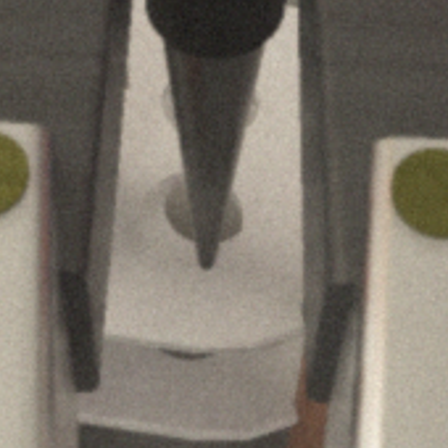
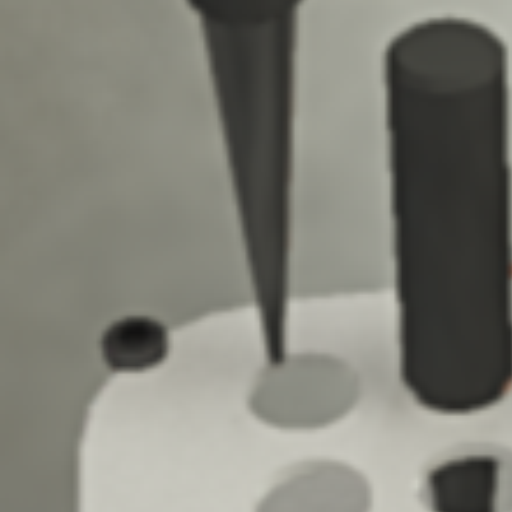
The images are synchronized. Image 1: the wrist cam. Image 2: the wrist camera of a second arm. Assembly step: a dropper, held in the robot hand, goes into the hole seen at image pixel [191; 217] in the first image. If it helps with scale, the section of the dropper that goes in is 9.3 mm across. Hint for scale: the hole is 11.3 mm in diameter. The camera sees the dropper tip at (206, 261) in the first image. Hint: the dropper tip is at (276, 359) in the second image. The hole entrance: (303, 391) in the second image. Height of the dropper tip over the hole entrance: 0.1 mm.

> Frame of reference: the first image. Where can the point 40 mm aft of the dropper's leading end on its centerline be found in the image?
(214, 34)
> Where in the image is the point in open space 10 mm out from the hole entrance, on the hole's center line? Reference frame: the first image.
(192, 169)
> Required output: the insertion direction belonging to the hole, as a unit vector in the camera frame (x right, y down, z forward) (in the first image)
[0.00, 0.68, 0.74]
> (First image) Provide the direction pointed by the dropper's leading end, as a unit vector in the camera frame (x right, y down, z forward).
[0.00, 0.68, 0.74]
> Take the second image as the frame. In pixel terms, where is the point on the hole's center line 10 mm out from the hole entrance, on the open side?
(297, 311)
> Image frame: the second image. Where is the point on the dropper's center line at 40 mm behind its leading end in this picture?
(249, 26)
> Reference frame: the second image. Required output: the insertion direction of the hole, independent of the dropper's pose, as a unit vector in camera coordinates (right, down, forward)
[-0.01, 0.86, 0.51]
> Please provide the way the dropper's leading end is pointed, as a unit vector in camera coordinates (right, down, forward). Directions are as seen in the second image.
[-0.01, 0.86, 0.51]
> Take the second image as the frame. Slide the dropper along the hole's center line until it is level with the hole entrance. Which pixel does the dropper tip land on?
(276, 360)
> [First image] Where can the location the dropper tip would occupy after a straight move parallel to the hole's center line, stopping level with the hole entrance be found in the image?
(206, 262)
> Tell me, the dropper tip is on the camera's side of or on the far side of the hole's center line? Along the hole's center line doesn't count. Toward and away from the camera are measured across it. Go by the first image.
Camera's side
